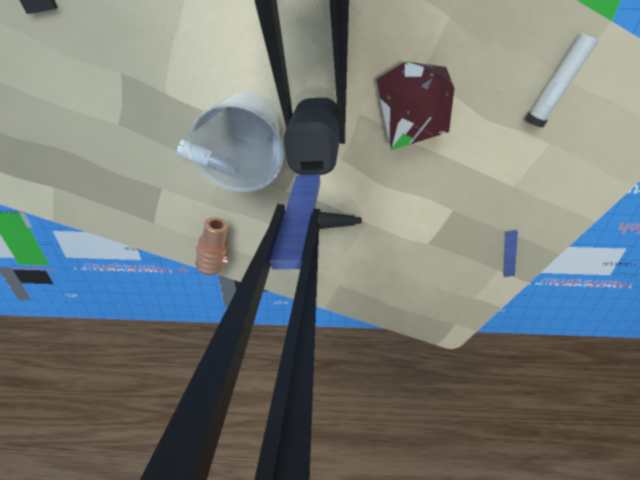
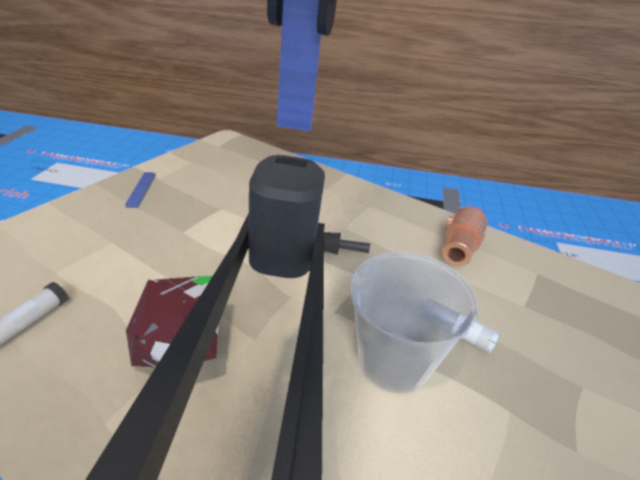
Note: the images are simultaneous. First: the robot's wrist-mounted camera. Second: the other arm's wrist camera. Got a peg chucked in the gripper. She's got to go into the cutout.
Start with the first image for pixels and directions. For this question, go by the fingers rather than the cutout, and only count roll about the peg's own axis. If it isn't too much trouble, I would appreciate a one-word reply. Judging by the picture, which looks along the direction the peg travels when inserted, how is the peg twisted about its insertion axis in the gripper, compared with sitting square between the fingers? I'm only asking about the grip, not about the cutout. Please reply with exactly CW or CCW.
CCW
